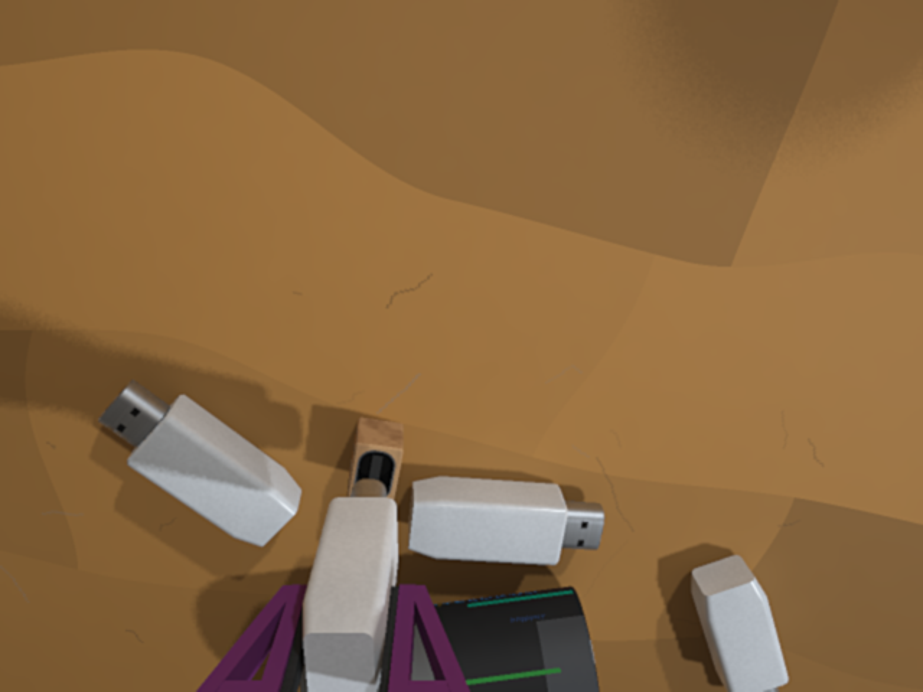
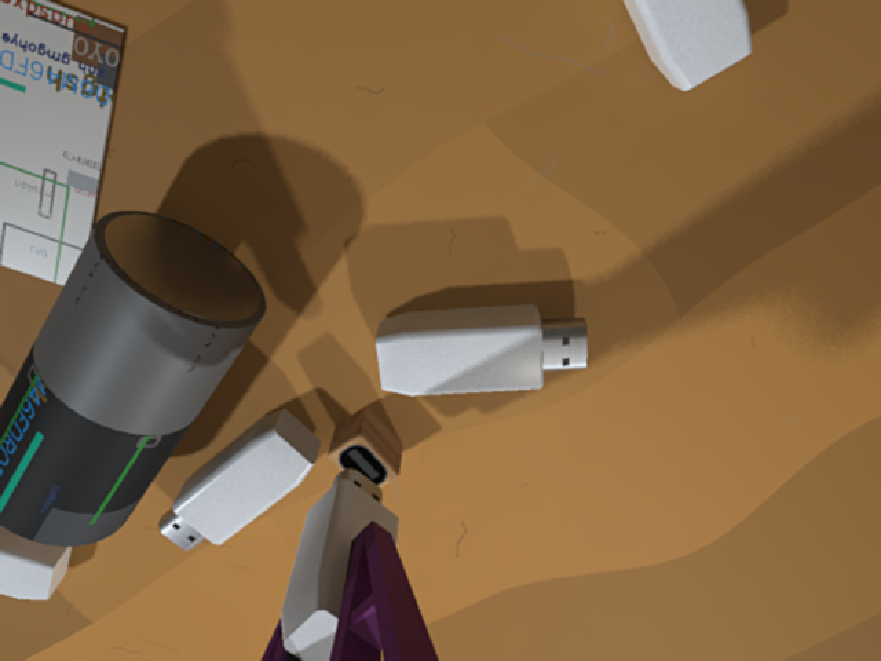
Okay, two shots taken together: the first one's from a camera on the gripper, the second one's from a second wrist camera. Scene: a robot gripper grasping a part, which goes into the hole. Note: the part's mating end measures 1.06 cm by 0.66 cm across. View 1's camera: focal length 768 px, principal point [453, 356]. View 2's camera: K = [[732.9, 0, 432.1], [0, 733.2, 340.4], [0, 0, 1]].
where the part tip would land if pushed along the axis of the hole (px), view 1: [371, 478]
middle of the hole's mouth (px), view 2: [363, 466]
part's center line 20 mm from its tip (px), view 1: [357, 567]
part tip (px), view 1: [369, 502]
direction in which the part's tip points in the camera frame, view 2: [0.00, -0.38, 0.92]

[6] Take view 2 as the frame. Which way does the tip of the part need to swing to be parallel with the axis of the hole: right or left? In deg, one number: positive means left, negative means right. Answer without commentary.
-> -1

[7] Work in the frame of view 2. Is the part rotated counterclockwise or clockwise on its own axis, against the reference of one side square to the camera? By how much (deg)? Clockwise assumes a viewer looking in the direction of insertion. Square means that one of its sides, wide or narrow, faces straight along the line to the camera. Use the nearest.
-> 32° clockwise
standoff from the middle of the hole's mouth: 9.0 mm

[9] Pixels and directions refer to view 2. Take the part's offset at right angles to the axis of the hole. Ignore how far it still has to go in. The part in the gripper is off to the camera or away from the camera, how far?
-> To the camera, 0.9 mm.

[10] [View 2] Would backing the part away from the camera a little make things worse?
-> No

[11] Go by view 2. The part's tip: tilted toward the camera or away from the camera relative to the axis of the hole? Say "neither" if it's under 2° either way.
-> away

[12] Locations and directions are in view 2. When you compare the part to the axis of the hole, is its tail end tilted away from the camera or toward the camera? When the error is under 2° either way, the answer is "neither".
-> toward
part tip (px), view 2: [358, 488]
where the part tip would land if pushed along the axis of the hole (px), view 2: [363, 463]
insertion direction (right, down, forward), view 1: [-0.07, -0.37, 0.93]

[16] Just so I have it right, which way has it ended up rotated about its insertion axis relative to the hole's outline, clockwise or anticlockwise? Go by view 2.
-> Anticlockwise

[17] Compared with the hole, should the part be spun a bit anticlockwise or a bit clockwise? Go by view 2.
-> clockwise
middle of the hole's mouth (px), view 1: [374, 475]

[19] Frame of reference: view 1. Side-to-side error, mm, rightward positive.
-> -0.6 mm
